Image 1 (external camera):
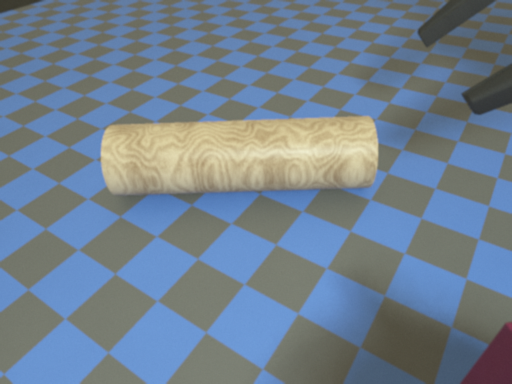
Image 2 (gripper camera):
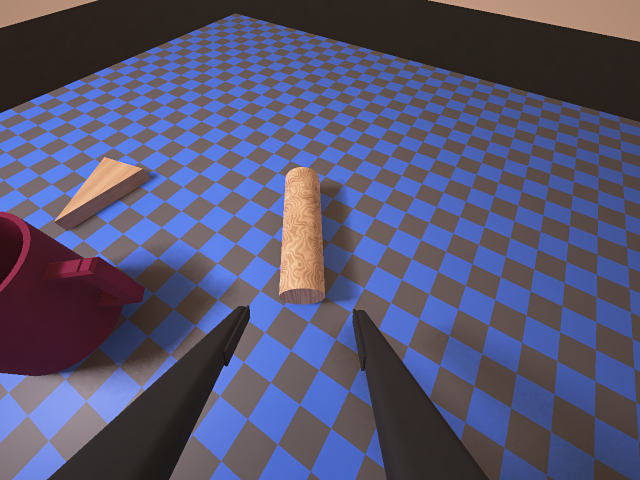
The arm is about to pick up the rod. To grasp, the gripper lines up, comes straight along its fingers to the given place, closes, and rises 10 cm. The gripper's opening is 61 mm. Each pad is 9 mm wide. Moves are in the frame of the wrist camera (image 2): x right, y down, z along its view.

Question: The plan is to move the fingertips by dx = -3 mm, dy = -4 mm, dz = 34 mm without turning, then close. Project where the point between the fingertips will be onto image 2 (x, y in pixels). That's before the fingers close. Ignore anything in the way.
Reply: [301, 294]

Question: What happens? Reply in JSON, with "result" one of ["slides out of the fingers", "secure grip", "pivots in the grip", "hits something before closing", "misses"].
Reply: {"result": "misses"}

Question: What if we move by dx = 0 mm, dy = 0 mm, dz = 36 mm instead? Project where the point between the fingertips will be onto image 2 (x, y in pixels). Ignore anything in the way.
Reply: [304, 299]

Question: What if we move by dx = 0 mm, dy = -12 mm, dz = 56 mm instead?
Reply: [306, 278]

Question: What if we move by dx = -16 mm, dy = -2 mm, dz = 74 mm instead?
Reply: [289, 286]

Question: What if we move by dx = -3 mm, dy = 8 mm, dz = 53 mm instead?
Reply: [302, 304]

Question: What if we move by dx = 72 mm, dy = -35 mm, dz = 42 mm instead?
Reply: [399, 251]

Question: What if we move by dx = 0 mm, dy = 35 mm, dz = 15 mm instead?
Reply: [303, 359]

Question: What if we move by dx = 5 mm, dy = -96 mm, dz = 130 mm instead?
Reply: [314, 193]
